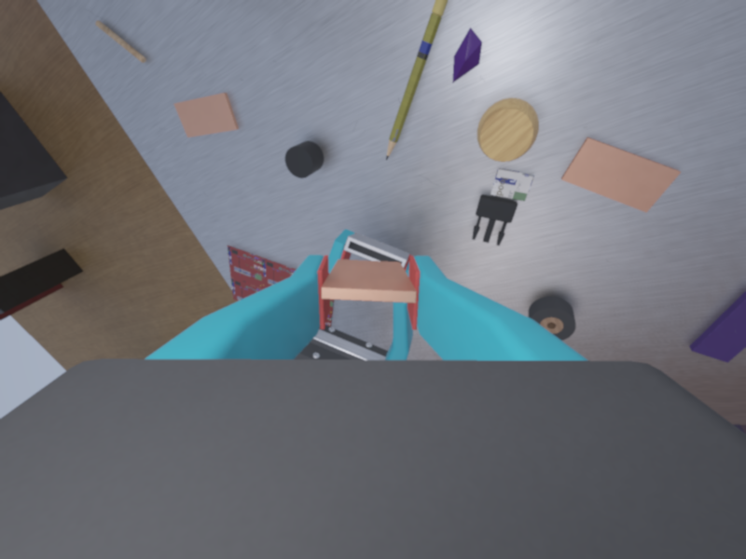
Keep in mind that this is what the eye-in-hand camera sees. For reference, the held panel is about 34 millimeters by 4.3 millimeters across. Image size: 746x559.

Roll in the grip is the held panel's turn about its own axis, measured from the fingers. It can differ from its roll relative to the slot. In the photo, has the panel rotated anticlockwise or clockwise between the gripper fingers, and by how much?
It has rotated 2.3° clockwise between the fingers.
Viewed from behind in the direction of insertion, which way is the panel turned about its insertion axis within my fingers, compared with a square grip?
Clockwise
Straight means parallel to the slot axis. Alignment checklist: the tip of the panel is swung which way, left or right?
left
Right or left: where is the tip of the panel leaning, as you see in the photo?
left
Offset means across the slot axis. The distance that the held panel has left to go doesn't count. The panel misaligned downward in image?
Yes
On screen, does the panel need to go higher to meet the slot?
Yes
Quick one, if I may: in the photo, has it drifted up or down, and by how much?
Down, 2.5 mm
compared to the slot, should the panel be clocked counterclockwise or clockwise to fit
clockwise
